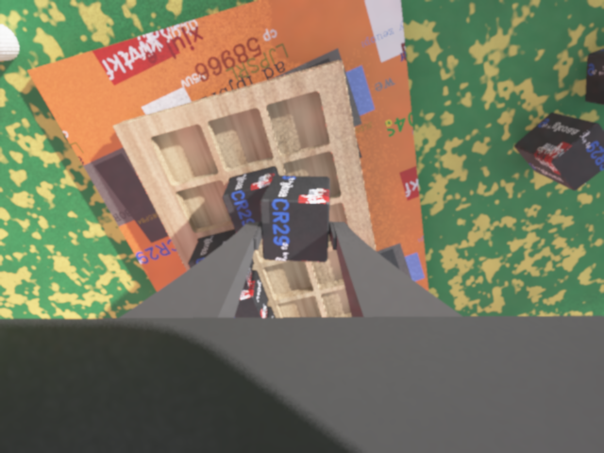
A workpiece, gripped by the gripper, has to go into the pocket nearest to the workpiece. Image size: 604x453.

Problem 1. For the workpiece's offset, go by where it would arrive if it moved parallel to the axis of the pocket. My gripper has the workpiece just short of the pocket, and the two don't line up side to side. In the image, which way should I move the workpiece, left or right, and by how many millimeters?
Right, 8.0 mm
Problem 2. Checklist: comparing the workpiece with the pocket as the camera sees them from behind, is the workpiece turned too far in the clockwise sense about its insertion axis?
Yes
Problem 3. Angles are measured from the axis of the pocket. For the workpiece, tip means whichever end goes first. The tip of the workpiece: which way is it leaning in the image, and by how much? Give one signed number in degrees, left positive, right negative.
-6°
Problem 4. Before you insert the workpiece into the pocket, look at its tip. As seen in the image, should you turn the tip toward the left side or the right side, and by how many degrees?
The left side, 6 degrees
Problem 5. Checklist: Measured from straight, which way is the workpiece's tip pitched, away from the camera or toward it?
The tip is pitched 4° away from the camera.
